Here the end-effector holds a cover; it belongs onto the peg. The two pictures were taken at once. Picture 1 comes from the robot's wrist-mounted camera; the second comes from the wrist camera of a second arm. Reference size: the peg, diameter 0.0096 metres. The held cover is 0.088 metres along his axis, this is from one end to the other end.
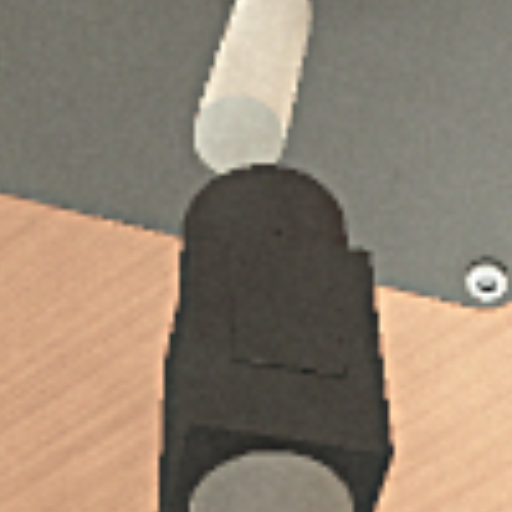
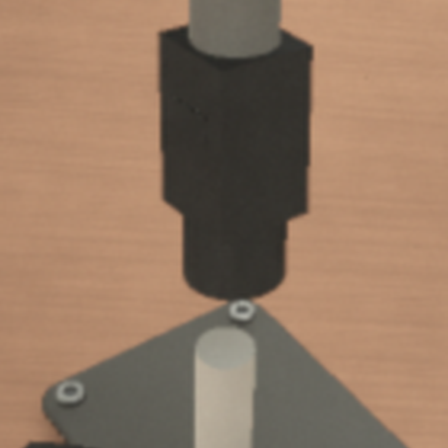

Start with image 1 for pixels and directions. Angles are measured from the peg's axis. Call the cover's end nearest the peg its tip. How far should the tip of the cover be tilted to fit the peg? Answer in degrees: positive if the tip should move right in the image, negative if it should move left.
+7°

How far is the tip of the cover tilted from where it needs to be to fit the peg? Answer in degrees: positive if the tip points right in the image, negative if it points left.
-7°

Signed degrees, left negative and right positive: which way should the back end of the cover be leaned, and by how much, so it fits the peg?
-7°

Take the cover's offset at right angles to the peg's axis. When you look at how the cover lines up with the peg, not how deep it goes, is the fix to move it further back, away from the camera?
No

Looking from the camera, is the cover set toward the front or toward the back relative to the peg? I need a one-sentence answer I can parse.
It is set toward the back.

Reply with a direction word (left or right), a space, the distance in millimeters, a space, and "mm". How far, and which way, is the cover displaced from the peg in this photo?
right 4.8 mm

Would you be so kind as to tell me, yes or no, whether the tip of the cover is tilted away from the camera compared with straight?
No

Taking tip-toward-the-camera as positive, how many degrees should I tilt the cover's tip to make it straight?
-4 degrees

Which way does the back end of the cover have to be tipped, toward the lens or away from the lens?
Toward the lens
